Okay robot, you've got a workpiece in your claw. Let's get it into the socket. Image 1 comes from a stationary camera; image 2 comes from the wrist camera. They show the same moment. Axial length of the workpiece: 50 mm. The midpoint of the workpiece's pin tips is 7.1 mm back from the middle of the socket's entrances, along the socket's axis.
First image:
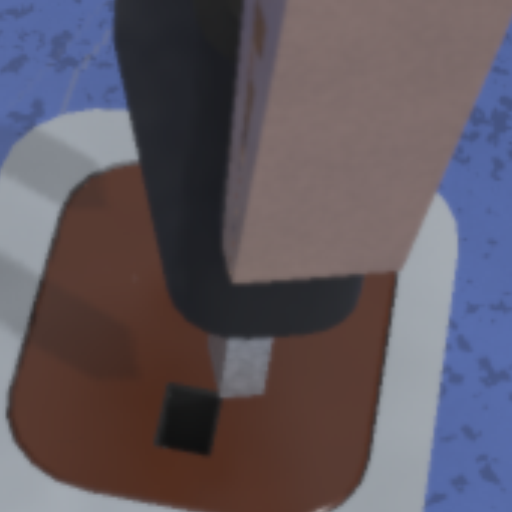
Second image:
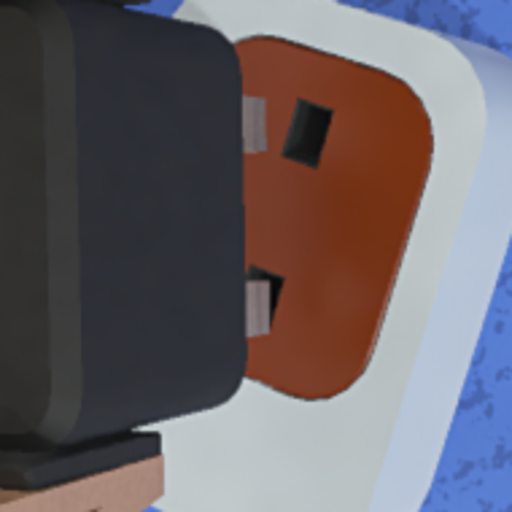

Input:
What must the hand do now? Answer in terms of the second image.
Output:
Twist the workpiece 20 degrees clockwise, as seen from its tail end. Then push it straight in.

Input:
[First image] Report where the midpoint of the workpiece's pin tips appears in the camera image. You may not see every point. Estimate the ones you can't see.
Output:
(213, 281)

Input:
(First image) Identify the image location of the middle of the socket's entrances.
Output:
(208, 330)

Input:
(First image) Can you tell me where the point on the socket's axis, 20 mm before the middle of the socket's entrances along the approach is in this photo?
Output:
(226, 189)

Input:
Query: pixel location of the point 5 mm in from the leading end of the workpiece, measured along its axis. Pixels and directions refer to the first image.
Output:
(218, 246)

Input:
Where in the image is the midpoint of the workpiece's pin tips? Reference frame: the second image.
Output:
(255, 216)

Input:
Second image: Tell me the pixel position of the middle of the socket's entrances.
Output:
(283, 217)

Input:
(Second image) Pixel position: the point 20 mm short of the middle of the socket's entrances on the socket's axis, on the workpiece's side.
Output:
(200, 219)

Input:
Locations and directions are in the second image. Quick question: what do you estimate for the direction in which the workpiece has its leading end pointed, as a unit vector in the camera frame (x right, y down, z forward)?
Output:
[0.45, -0.03, 0.89]

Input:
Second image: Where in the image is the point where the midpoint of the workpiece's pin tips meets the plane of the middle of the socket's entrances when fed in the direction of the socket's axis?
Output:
(282, 215)

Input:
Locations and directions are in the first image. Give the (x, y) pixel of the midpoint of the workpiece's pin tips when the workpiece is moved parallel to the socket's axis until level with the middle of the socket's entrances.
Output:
(207, 329)

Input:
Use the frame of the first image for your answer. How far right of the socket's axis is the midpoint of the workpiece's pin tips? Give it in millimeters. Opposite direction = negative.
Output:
-0.1
